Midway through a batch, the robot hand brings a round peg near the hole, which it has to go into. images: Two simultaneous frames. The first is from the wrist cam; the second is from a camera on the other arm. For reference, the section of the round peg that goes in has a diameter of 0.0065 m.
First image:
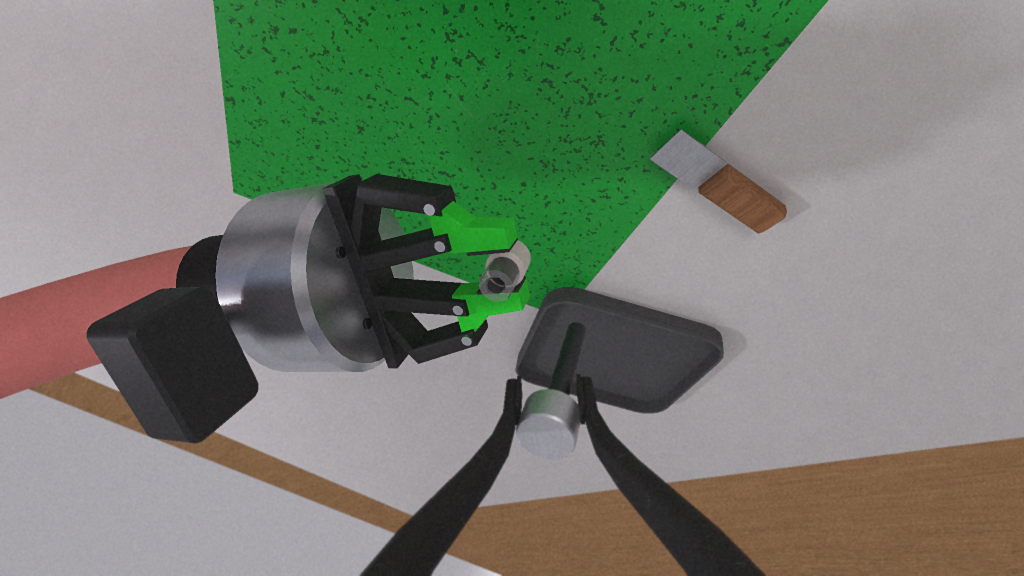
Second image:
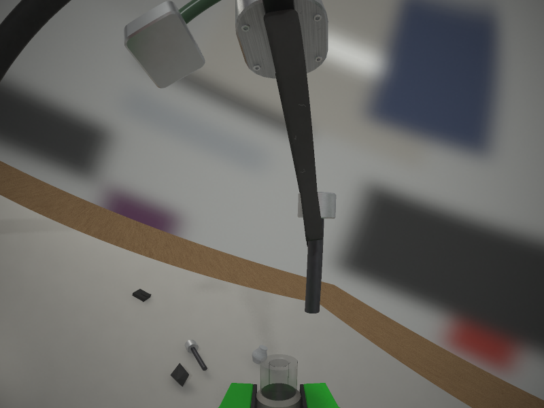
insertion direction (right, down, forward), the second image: [-0.01, 0.99, -0.10]
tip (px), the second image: (312, 311)
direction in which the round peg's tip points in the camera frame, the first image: [0.27, -0.48, 0.84]
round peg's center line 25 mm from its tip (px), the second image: (315, 255)

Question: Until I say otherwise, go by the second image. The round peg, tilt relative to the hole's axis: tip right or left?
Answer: left

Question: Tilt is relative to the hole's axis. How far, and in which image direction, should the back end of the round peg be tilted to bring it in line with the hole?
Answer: 1.7° to the left
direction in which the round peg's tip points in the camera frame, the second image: [-0.03, 1.00, -0.04]
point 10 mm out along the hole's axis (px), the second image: (279, 336)
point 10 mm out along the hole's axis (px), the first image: (488, 298)

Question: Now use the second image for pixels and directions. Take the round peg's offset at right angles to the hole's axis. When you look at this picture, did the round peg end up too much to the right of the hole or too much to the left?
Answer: right

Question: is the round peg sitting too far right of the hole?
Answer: yes
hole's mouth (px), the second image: (278, 361)
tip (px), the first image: (576, 330)
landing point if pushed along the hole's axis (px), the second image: (311, 332)

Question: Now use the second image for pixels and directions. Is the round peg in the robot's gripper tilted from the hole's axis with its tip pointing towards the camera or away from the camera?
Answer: away

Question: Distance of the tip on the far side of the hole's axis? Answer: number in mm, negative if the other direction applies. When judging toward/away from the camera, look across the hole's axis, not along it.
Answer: +30.2
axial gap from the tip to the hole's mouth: 10.4 mm
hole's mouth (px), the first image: (495, 286)
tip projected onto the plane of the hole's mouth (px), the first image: (579, 315)

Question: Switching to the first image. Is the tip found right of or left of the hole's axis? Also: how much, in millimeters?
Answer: right, 32.5 mm
